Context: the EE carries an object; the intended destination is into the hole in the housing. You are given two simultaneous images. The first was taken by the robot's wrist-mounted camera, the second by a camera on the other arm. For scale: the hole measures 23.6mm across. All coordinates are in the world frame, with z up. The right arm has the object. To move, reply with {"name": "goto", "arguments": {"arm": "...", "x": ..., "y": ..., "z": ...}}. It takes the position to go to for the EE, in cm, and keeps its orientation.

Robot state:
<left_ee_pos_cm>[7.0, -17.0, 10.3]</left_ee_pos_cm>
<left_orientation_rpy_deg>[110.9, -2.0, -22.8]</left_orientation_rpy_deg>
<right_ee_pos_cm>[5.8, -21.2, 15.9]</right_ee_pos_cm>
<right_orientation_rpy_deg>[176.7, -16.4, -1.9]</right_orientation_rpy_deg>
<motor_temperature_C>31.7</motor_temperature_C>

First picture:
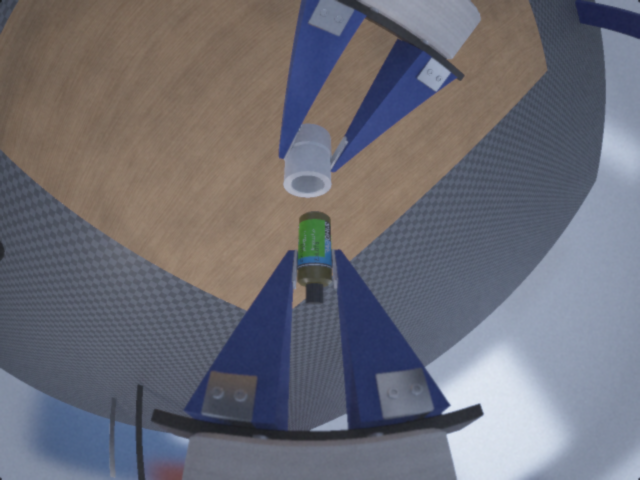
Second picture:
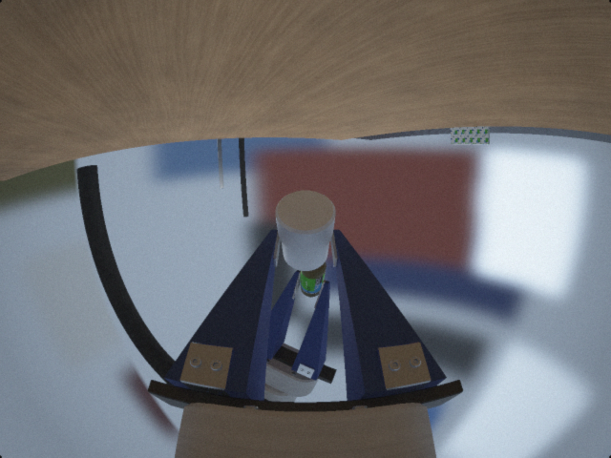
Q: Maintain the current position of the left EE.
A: {"name": "goto", "arguments": {"arm": "left", "x": 7.0, "y": -17.0, "z": 10.3}}
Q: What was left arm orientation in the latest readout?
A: [110.9, -2.0, -22.8]
